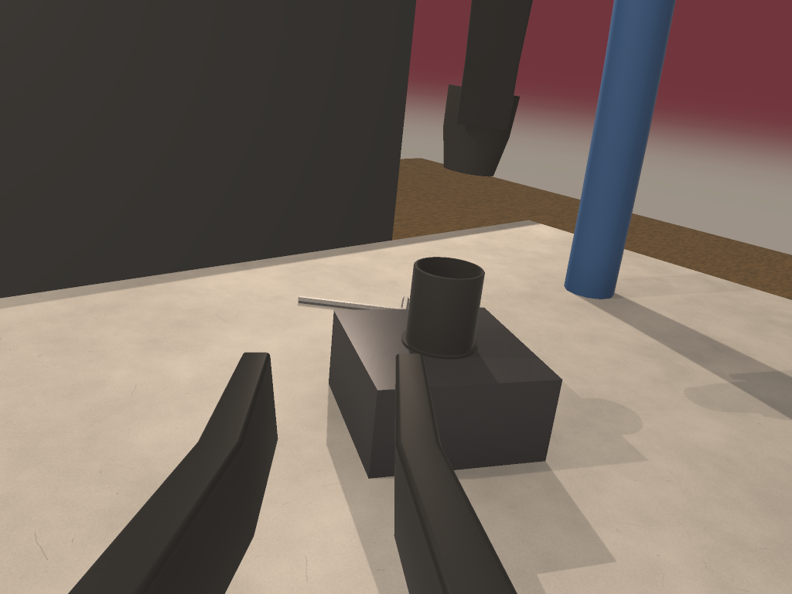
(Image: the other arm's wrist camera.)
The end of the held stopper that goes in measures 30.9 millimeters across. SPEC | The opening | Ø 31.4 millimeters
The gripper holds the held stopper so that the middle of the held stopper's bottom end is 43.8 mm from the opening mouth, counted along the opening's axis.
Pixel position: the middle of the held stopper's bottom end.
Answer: (468, 171)
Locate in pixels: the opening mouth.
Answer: (449, 267)
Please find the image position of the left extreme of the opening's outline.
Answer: (416, 263)
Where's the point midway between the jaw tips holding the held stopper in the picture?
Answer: (480, 122)
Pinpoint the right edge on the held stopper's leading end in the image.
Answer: (493, 175)
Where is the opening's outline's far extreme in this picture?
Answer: (450, 258)
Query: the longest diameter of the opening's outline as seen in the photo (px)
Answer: 66
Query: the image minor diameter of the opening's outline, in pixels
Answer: 20
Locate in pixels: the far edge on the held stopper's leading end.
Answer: (468, 168)
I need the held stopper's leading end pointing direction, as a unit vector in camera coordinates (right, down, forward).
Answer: [-0.16, 0.94, 0.32]
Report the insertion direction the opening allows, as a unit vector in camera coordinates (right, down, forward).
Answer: [-0.10, 0.93, 0.35]
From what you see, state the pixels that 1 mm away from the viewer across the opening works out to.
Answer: 0.6
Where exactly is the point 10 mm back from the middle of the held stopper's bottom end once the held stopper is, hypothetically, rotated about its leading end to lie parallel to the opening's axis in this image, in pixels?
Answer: (471, 149)
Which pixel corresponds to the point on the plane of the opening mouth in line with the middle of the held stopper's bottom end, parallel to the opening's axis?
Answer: (456, 259)
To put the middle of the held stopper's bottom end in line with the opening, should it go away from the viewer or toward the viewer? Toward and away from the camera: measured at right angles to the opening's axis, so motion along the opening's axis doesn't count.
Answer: Toward
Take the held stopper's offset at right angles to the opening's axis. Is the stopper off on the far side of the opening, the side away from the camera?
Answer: Yes
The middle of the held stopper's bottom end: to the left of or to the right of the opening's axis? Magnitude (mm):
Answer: 3 mm right
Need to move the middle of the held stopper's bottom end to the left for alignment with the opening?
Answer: Yes
